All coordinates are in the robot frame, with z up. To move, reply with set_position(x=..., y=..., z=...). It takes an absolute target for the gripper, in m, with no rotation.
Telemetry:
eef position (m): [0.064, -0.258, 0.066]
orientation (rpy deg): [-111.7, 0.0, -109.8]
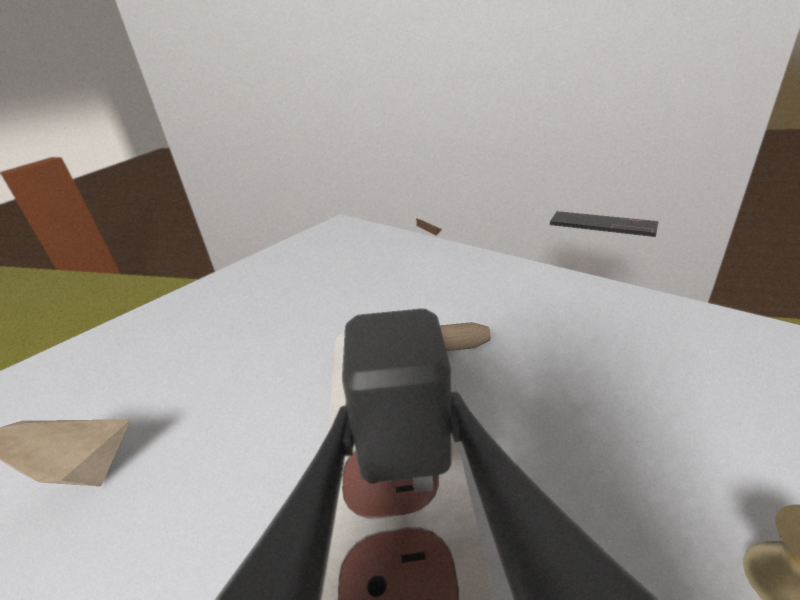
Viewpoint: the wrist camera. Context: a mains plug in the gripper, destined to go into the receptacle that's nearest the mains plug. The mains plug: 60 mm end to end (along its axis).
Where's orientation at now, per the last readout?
[-111.7, 0.0, -109.8]
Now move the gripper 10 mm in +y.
set_position(x=0.064, y=-0.248, z=0.066)
